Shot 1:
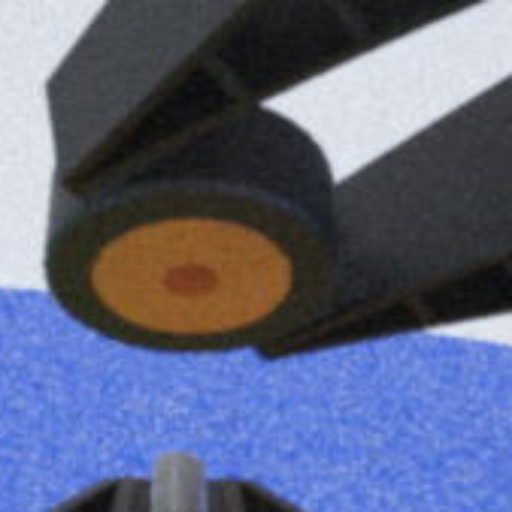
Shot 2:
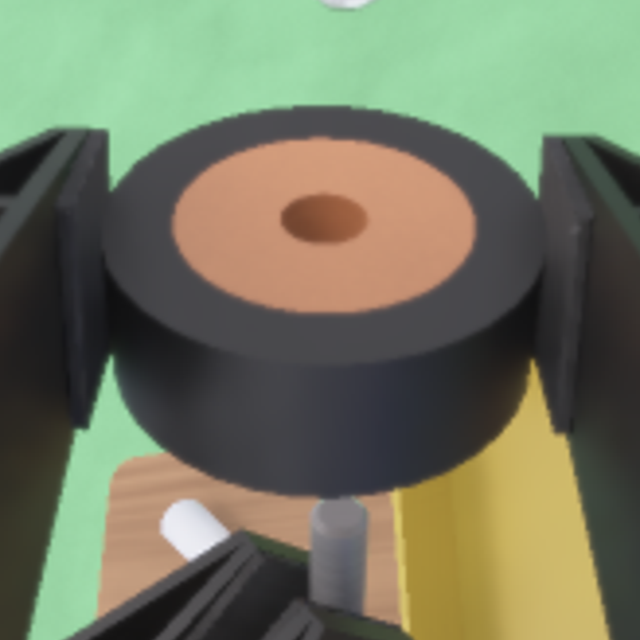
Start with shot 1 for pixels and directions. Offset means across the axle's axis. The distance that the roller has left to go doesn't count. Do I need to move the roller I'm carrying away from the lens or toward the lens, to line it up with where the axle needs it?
I need to move it away from the lens.

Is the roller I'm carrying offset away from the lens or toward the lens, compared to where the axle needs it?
It's offset toward the lens.

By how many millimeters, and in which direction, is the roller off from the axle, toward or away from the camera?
3 mm toward the camera

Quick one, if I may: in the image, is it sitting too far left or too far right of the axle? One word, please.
right

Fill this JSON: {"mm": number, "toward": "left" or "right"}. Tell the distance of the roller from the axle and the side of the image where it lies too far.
{"mm": 1, "toward": "right"}
